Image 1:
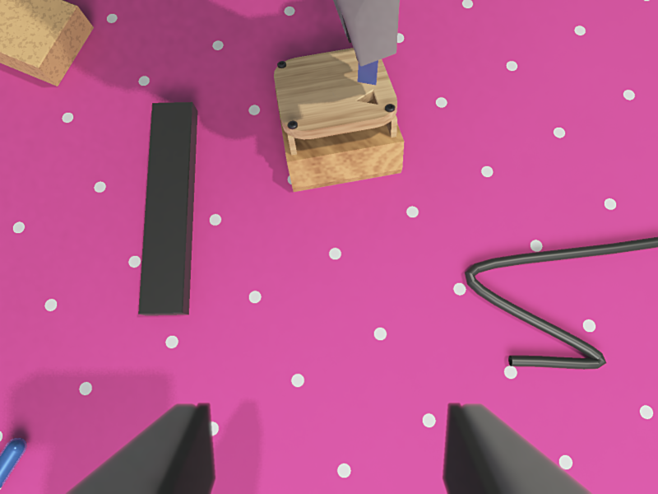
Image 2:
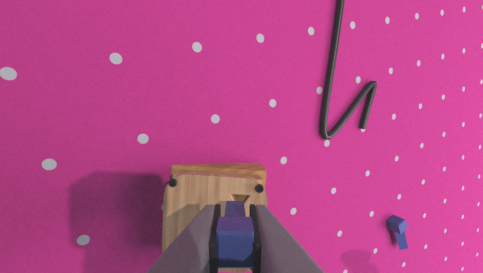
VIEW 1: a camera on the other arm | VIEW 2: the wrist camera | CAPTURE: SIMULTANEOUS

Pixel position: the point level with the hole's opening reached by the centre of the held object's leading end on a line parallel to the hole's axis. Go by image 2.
(235, 199)
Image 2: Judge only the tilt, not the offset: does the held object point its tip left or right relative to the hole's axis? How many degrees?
0 degrees
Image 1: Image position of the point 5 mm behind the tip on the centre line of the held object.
(368, 72)
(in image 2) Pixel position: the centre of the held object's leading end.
(235, 205)
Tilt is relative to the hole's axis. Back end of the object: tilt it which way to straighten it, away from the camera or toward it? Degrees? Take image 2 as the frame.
Away from the camera, 4°
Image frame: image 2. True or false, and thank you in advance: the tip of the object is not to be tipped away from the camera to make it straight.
True
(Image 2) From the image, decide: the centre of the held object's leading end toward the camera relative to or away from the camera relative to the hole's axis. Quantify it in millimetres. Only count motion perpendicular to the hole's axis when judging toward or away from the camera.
Toward, 0.5 mm
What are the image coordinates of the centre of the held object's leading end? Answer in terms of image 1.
(368, 80)
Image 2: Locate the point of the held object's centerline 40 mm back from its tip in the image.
(235, 243)
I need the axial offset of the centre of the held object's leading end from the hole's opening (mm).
8.4 mm
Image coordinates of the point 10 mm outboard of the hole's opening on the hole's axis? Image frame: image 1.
(368, 81)
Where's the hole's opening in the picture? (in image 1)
(369, 98)
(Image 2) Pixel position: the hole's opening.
(239, 200)
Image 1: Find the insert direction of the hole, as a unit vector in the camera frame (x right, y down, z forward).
[0.08, 0.57, 0.82]
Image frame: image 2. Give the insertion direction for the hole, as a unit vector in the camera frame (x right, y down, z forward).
[0.01, -0.09, 1.00]
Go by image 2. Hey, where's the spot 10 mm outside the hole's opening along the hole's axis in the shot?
(240, 207)
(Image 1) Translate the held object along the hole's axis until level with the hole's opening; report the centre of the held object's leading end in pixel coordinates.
(368, 94)
